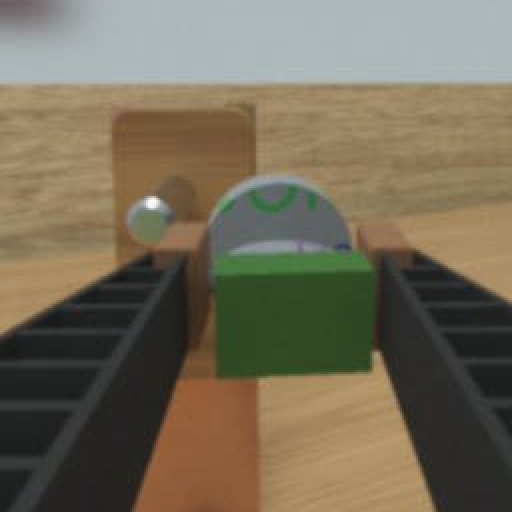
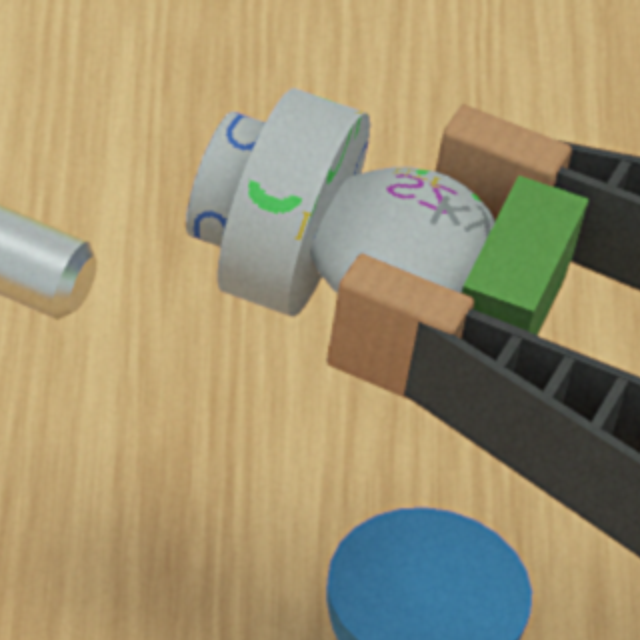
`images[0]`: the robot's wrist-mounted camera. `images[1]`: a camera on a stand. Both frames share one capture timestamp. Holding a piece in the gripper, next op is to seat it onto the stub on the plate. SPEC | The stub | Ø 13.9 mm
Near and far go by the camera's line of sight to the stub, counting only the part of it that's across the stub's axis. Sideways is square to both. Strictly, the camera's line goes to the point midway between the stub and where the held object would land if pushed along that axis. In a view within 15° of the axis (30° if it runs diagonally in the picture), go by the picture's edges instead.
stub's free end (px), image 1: [148, 224]
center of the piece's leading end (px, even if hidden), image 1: [273, 233]
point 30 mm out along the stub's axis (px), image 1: [120, 253]
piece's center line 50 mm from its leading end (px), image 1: [289, 301]
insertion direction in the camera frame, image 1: [-0.01, -0.14, 0.99]
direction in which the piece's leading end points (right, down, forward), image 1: [-0.09, -0.16, 0.98]
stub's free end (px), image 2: [83, 285]
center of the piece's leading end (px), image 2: [210, 173]
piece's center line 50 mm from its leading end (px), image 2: [486, 271]
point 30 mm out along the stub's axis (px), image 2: [245, 354]
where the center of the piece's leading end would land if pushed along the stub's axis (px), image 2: [180, 161]
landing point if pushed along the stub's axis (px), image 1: [273, 228]

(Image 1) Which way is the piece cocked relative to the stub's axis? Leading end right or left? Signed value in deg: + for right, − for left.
-4.4

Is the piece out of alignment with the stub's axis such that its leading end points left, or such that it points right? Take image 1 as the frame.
left

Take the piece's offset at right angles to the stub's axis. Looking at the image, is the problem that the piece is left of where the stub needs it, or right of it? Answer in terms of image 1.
It's right of it.

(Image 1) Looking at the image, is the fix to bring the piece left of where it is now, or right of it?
The fix is to bring it left.
